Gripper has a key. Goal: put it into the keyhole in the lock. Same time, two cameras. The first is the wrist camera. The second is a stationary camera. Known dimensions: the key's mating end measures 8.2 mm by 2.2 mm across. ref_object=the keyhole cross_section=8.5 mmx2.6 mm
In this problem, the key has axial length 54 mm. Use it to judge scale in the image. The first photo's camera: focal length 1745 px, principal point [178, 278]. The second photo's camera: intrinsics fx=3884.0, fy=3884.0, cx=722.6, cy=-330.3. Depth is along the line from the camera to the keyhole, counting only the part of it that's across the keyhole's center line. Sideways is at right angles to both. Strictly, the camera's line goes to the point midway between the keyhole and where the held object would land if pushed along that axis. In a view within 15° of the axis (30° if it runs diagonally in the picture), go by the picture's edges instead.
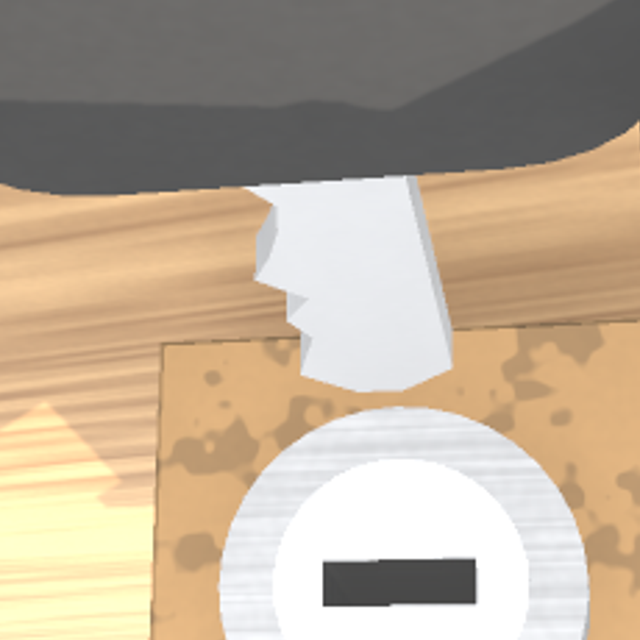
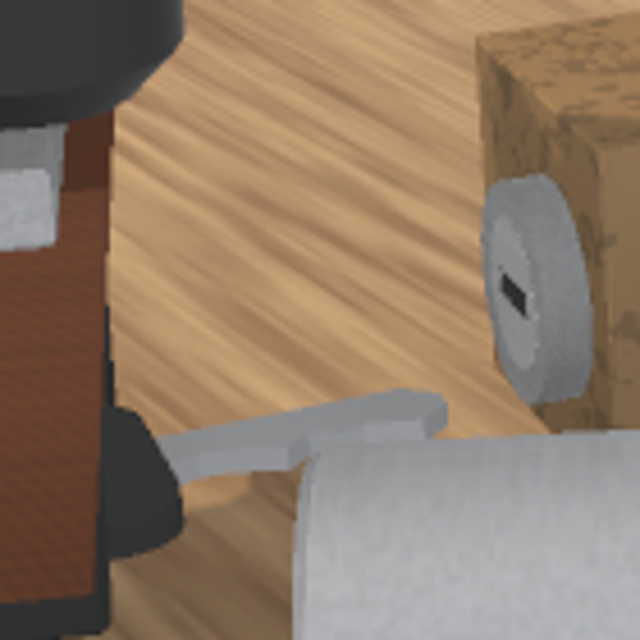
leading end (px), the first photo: [380, 371]
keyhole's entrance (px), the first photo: [399, 582]
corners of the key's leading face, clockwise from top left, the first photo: [357, 353], [402, 351], [403, 390], [357, 392]
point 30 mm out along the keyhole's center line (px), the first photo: [314, 420]
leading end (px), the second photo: [444, 408]
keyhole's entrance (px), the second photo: [513, 293]
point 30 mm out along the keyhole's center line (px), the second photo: [190, 348]
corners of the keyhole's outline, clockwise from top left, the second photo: [499, 265], [526, 294], [527, 321], [500, 291]
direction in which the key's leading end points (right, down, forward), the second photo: [0.94, -0.14, 0.32]
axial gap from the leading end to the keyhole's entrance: 7.2 mm
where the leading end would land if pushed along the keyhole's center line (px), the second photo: [519, 395]
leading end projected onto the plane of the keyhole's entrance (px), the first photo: [395, 412]
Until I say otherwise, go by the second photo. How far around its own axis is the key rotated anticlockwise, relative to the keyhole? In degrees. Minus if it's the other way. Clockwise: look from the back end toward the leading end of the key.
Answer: 0
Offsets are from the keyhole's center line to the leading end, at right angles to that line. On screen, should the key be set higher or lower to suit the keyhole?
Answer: higher
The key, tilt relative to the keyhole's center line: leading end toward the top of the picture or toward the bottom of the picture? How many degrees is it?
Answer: up, 1°
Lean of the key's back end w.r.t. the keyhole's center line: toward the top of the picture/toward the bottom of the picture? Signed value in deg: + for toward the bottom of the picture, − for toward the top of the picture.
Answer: 1
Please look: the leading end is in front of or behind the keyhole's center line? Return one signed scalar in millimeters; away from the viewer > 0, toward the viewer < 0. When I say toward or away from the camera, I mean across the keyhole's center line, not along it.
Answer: 3.7
